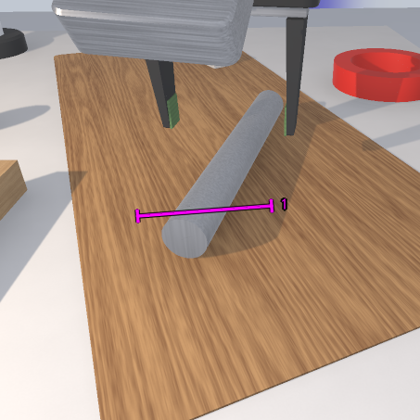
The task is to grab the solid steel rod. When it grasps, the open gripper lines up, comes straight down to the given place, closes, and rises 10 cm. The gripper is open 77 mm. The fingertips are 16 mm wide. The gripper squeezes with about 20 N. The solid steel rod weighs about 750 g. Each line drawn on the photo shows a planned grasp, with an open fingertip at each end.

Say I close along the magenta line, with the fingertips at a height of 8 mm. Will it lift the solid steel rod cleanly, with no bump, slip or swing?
No.
